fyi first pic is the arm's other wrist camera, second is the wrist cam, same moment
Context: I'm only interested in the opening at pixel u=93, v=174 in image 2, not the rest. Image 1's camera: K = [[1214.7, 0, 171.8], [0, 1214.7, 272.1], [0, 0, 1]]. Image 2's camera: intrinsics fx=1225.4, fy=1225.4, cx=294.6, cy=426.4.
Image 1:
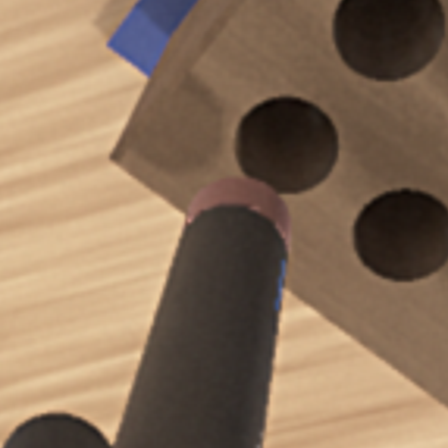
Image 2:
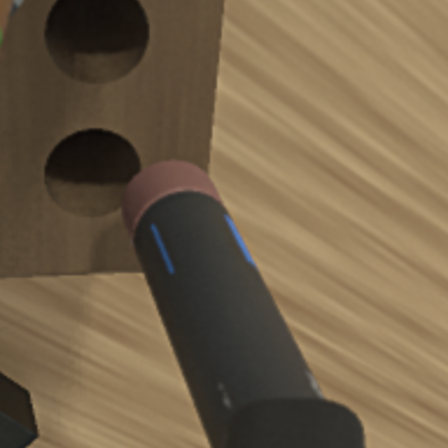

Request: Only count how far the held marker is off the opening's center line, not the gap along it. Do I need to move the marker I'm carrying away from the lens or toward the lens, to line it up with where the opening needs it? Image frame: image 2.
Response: I need to move it toward the lens.

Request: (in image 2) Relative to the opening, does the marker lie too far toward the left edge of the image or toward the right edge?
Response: It lies too far toward the right edge.

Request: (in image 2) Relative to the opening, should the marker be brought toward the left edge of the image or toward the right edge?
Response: It should be brought toward the left edge.

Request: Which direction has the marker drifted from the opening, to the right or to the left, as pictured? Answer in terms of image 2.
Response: It has drifted to the right.
